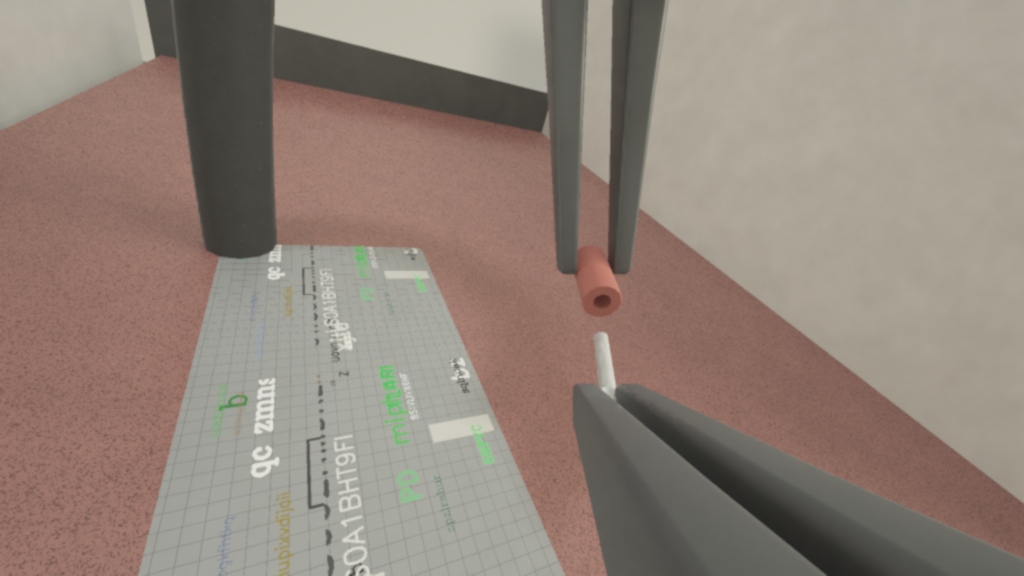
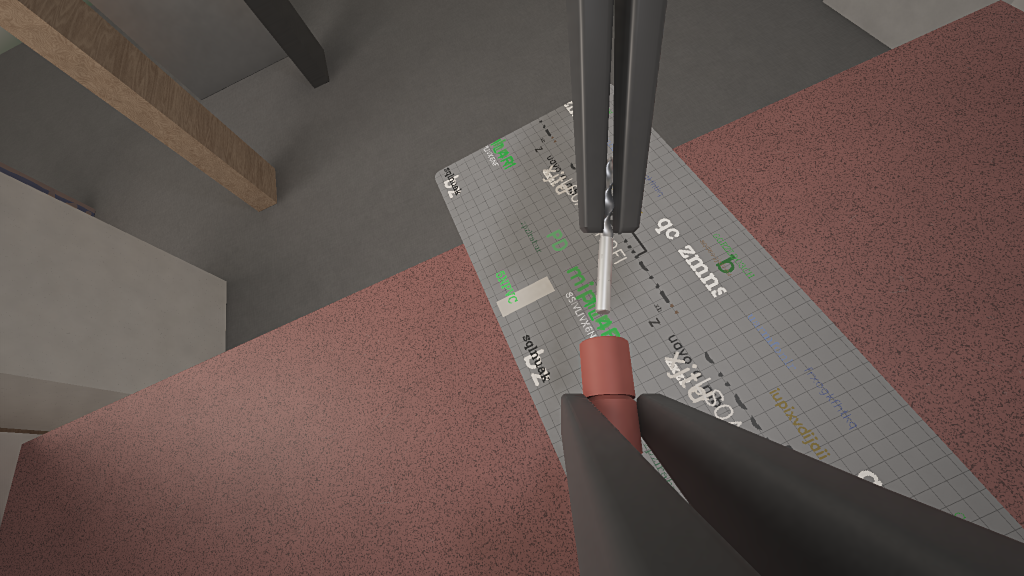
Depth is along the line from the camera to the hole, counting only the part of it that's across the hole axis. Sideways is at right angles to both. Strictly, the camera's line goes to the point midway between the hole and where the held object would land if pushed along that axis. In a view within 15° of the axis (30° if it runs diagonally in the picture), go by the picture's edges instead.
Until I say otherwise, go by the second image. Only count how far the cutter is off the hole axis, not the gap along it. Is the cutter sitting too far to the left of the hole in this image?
No
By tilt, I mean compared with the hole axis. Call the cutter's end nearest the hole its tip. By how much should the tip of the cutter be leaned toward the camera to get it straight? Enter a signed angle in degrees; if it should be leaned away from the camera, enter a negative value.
3°
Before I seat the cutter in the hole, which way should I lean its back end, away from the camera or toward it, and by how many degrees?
Away from the camera, by 3 degrees.
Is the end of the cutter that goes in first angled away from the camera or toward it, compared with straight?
away
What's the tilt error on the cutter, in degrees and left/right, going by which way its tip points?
8° left
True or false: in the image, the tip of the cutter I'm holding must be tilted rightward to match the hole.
True
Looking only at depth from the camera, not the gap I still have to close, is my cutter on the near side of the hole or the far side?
It's on the far side.
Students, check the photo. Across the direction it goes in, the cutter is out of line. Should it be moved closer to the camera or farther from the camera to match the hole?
Closer
